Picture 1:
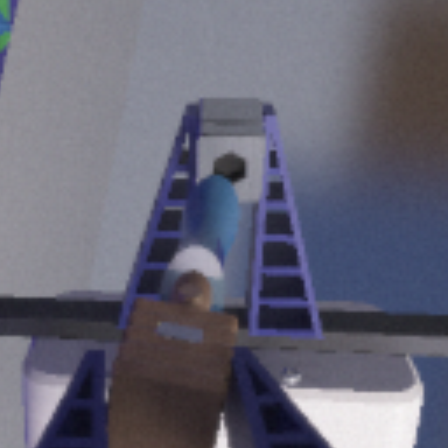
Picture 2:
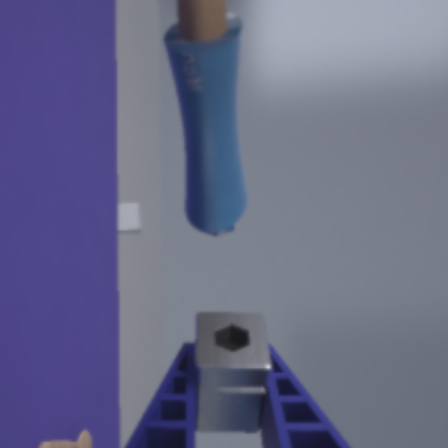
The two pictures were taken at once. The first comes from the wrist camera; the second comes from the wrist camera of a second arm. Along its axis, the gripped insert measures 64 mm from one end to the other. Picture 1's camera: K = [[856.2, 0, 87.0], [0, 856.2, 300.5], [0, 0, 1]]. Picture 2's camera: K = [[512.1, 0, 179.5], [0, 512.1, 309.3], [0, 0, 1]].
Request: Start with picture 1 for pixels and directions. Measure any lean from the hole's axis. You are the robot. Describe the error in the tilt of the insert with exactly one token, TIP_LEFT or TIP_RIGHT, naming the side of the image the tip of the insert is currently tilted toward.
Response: TIP_RIGHT
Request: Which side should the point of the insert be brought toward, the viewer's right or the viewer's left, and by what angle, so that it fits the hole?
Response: The viewer's left, 6°
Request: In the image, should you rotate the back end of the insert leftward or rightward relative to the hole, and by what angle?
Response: Rightward, 6°
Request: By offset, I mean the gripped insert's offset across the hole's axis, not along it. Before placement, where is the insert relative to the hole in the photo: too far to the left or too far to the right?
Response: It's too far to the left.
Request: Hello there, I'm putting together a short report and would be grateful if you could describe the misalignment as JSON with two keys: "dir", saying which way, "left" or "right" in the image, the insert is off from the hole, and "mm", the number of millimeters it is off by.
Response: {"dir": "left", "mm": 3.7}
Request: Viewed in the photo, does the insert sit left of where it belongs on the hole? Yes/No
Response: Yes
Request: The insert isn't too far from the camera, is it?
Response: No, it isn't.
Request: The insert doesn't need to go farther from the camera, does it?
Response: Yes, it does.
